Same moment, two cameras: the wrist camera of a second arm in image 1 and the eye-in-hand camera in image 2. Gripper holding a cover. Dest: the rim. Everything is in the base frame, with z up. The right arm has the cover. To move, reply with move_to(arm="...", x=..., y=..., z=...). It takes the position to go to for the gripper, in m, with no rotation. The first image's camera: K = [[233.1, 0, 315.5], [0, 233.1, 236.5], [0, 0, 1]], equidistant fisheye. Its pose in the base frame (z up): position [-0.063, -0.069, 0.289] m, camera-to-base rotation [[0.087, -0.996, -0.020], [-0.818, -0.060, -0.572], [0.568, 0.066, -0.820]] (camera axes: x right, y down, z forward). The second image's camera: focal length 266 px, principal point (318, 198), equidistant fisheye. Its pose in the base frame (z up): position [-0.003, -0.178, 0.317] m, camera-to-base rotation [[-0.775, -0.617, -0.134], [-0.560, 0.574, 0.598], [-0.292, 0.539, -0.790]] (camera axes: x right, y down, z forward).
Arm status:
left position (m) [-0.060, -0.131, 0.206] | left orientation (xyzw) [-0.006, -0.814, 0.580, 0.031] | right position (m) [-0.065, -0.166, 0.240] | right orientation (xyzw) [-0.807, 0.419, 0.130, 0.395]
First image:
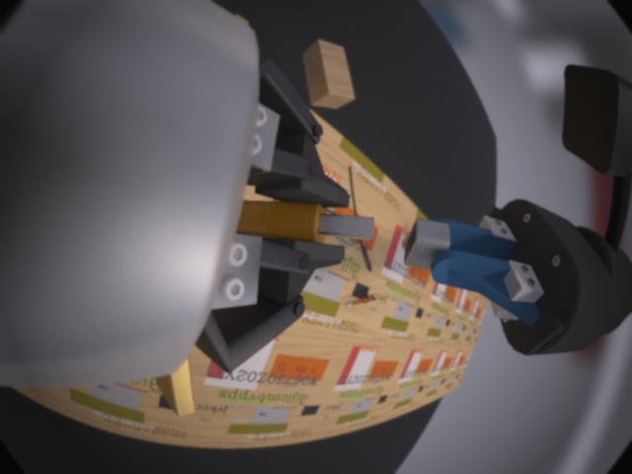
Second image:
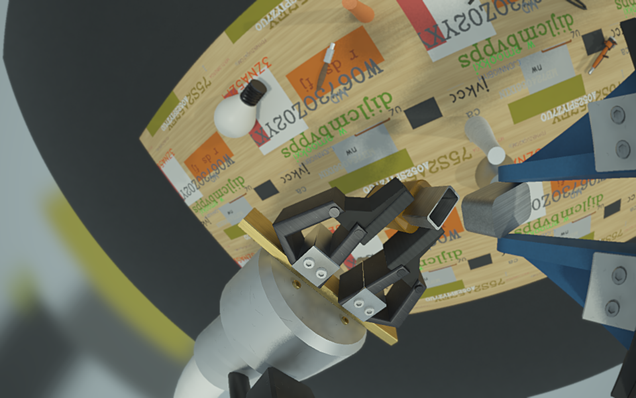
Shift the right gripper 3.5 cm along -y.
move_to(arm="right", x=-0.065, y=-0.201, z=0.240)
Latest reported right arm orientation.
[-0.807, 0.419, 0.130, 0.395]
